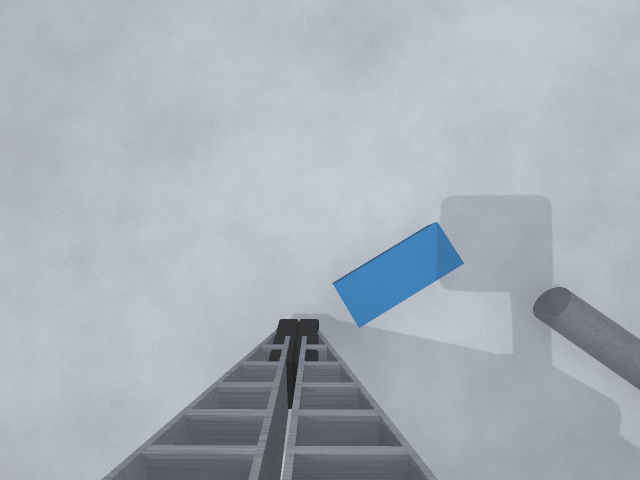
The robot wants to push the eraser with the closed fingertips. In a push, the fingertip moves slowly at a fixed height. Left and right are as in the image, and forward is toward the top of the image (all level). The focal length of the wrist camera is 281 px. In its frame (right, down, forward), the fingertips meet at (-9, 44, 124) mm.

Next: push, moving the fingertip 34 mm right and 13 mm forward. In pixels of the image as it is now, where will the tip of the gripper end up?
(376, 308)

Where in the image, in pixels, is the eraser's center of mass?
(395, 273)

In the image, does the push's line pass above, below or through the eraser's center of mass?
Below it

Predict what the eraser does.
It slides, and turns counterclockwise by about 15° (seen from above).

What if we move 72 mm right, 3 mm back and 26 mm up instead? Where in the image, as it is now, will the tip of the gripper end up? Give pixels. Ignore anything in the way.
(503, 368)

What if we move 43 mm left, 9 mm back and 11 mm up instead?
(190, 370)
